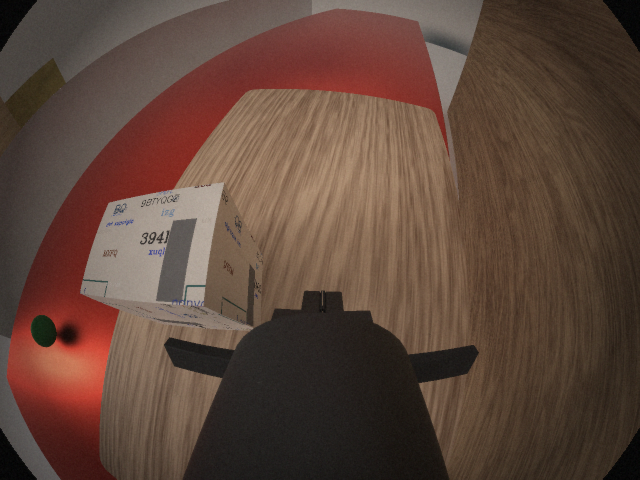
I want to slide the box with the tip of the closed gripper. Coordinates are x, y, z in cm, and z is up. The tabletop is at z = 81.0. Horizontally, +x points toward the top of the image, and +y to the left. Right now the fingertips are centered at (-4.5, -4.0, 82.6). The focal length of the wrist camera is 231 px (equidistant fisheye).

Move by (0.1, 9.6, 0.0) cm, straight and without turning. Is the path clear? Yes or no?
No

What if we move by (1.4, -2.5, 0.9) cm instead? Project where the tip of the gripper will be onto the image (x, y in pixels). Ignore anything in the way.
(369, 268)

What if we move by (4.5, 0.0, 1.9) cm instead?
(322, 211)

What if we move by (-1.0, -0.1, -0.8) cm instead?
(324, 318)

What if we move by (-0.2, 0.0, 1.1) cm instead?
(322, 299)
